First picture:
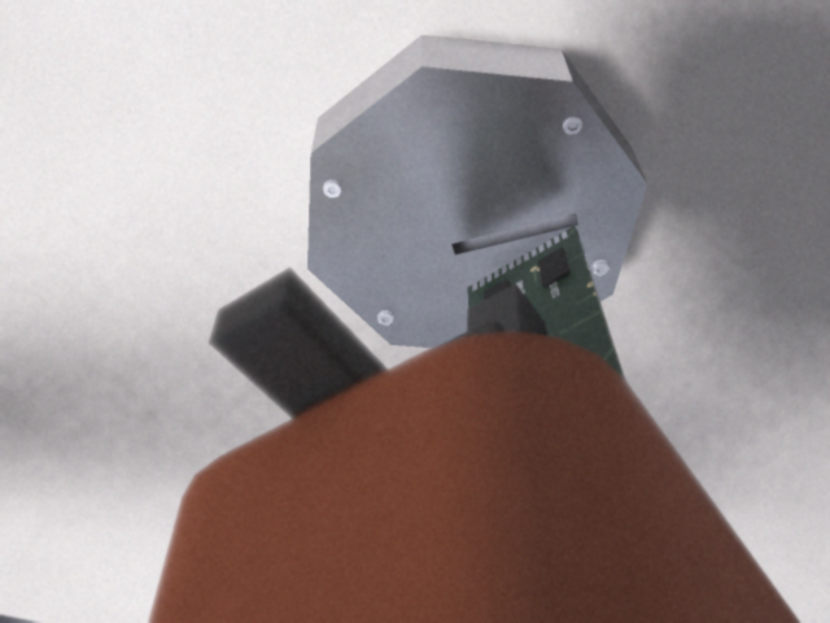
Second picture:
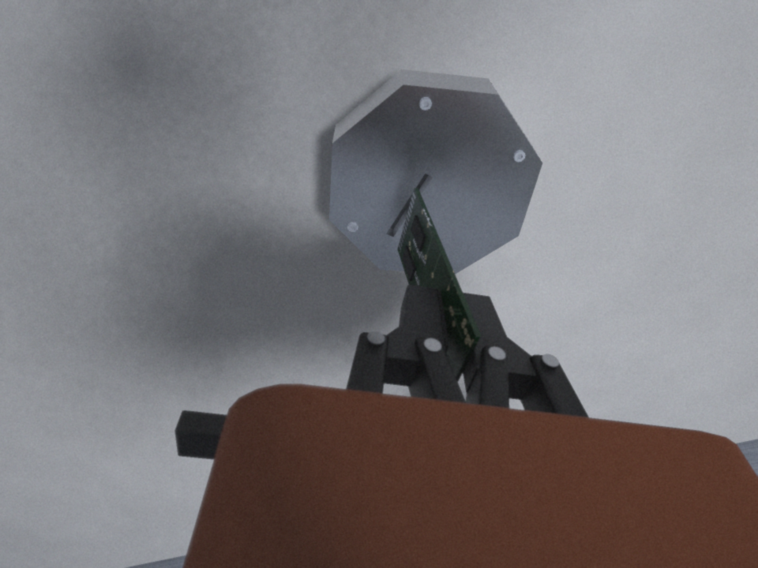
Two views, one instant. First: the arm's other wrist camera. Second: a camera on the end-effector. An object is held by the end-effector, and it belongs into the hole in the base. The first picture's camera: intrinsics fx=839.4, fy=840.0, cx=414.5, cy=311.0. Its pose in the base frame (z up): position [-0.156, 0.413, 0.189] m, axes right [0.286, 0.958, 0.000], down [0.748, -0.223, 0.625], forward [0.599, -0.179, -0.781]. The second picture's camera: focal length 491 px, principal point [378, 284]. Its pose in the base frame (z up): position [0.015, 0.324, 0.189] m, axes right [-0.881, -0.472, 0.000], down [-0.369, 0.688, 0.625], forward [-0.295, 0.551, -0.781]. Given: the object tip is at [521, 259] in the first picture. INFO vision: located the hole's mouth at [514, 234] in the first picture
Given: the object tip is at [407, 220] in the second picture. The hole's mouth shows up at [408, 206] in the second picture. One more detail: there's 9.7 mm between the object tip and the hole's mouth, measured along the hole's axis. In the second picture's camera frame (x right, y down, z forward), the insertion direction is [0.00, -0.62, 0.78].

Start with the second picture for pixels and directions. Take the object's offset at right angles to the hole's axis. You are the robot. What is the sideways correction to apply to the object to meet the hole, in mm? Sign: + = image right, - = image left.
+1.0 mm

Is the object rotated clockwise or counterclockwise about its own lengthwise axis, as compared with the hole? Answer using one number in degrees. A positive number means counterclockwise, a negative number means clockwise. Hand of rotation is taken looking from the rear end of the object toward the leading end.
18

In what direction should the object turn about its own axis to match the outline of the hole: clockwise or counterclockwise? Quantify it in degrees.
clockwise, 18°

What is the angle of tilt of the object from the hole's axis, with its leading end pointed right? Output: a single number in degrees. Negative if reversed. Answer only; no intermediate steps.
-10

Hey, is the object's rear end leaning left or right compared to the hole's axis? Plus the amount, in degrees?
right, 10°

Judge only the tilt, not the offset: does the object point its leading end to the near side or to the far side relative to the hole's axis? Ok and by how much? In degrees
near side, 7°
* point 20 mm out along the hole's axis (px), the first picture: [522, 284]
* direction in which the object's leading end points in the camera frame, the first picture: [0.05, -0.45, 0.89]
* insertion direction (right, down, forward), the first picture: [0.00, -0.63, 0.78]
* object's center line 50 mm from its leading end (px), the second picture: [442, 317]
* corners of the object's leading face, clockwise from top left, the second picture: [414, 187], [418, 187], [401, 249], [397, 249]
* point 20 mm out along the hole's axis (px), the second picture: [411, 234]
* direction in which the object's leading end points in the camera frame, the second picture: [-0.18, -0.69, 0.70]
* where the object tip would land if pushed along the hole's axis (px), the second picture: [406, 207]
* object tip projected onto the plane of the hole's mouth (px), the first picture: [517, 236]

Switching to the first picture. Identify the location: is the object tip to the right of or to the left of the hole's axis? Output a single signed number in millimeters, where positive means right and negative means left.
0.8
